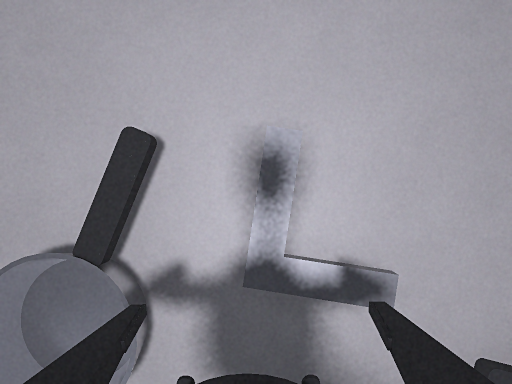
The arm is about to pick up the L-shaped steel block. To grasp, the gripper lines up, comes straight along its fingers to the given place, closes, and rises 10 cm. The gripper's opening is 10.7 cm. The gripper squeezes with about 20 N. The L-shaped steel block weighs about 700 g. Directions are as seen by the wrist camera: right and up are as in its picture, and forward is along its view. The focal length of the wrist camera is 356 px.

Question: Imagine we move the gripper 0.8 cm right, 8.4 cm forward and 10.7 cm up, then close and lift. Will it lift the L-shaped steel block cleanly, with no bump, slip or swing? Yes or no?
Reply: No

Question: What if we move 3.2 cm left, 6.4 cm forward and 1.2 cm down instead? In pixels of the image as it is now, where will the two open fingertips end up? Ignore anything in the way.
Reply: (128, 295) and (289, 293)

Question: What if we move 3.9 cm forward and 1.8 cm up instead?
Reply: (166, 257) and (347, 254)

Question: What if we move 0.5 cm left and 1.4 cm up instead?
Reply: (136, 279) and (357, 276)
